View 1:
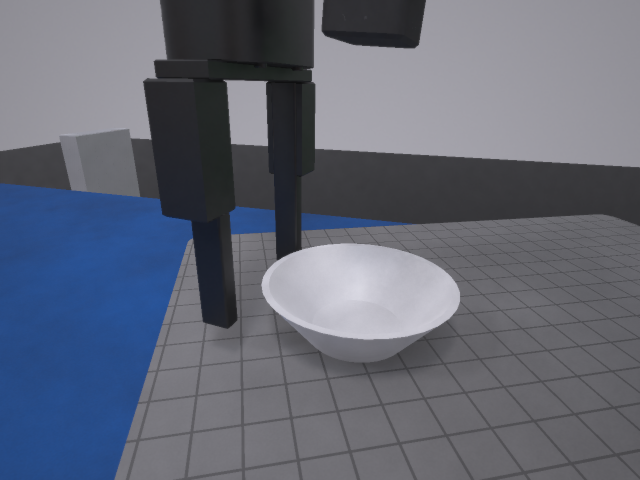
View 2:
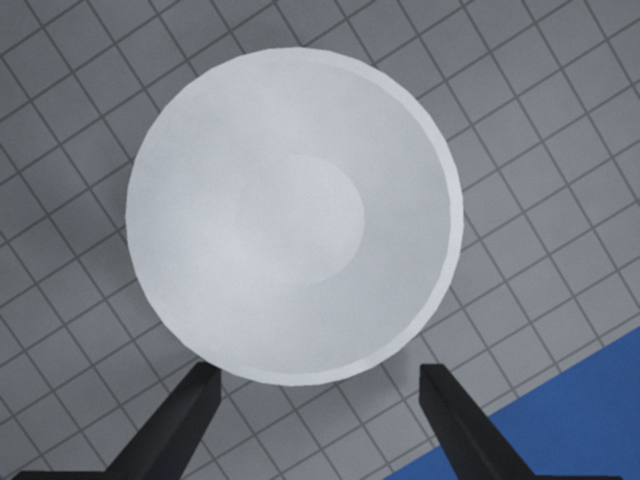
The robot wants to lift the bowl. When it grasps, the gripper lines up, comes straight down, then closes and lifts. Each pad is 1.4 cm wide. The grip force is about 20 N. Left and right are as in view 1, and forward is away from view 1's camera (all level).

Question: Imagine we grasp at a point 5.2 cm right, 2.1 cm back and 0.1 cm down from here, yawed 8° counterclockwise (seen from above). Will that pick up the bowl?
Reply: No.
